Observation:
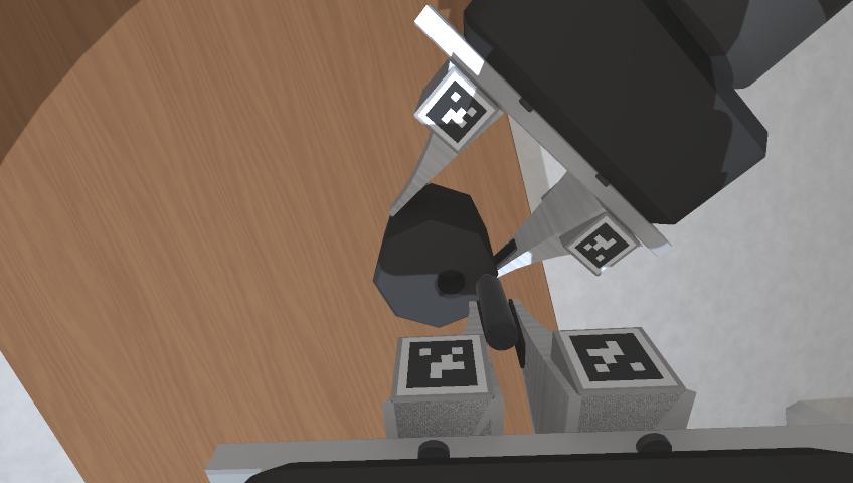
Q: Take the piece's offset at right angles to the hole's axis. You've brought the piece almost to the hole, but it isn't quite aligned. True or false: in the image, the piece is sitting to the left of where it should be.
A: False
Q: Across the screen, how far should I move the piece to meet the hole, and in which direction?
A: 11.9 mm to the left
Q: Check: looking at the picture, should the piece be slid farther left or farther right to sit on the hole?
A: Farther left
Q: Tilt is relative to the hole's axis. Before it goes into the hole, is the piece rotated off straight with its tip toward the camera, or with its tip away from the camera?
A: It's rotated with its tip away from the camera.
